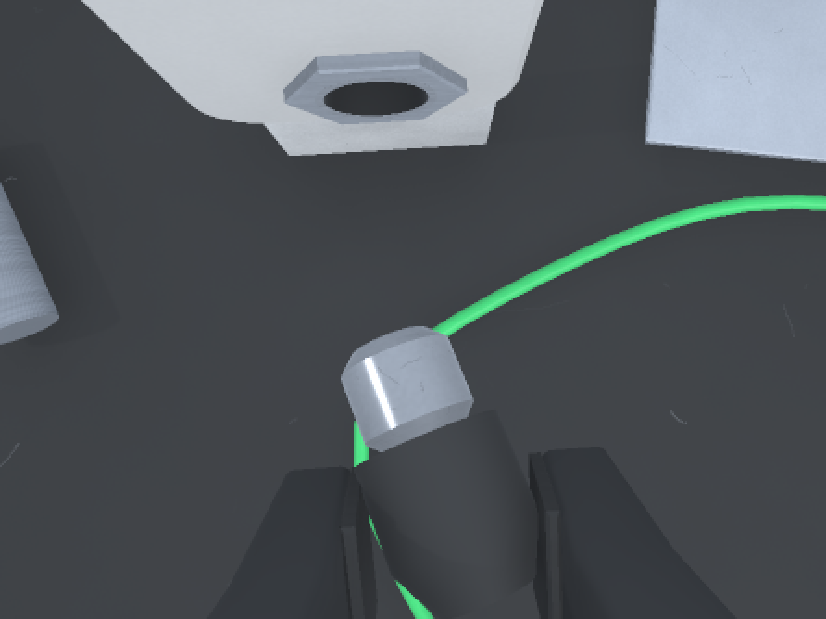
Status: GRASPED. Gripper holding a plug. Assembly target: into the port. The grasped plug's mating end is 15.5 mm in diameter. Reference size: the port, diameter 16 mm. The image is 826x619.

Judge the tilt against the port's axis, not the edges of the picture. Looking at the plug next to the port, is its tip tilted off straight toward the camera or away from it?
Its tip is tilted off away from the camera.

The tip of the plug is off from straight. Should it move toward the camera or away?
toward

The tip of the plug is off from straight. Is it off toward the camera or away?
away

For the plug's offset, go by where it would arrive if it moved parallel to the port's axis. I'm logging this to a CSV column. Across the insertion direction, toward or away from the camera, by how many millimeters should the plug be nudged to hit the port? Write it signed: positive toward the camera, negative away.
-8.7

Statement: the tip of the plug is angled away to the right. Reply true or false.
false

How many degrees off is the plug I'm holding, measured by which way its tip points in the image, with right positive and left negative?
-17°

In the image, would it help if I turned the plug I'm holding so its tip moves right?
Yes
